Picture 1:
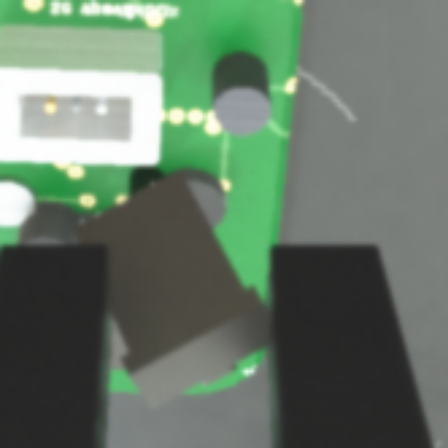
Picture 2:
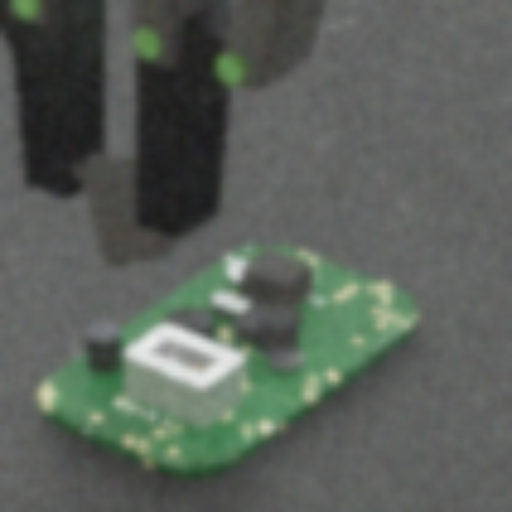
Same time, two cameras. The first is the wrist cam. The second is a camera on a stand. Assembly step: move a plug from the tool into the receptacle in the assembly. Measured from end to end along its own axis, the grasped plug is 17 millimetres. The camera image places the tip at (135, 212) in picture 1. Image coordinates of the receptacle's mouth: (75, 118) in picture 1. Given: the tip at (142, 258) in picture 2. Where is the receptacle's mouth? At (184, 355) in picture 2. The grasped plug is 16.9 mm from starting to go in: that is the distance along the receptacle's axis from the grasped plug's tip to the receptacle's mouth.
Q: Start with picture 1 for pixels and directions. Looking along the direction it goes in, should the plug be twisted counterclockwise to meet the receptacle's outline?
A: No.

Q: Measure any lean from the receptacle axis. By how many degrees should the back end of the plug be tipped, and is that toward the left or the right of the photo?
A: 21°, toward the left.
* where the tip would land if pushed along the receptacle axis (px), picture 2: (144, 349)

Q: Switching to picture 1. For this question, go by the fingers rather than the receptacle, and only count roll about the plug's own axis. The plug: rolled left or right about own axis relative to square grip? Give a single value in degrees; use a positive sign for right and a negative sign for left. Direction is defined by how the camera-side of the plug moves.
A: -20
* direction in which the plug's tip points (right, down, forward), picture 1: [-0.36, -0.63, 0.69]
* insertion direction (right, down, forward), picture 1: [0.00, -0.61, 0.79]

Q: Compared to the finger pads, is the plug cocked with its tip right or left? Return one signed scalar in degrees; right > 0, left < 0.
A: -21

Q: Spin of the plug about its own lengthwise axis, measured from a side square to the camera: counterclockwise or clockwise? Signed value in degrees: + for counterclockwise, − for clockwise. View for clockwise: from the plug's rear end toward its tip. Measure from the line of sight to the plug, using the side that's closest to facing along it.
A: 3
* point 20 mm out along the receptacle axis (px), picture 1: (61, 254)
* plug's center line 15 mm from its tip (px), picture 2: (117, 168)
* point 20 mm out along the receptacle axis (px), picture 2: (182, 247)
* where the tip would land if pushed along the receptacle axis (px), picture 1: (140, 100)
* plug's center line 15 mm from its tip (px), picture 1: (197, 337)

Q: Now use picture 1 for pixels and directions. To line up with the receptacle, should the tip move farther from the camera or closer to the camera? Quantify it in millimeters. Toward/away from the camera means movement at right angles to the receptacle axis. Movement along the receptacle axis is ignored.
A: farther, 2.7 mm

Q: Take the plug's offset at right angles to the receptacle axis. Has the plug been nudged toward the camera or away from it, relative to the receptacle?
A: Toward it
